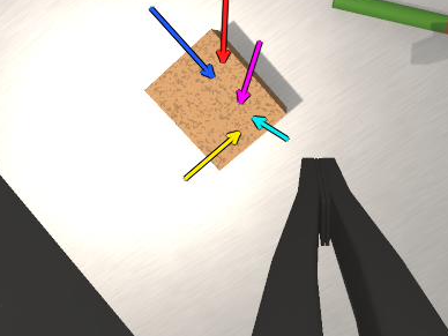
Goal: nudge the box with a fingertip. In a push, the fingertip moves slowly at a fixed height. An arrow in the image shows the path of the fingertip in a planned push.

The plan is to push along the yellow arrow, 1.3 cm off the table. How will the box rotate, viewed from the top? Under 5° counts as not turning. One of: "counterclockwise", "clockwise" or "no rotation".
counterclockwise
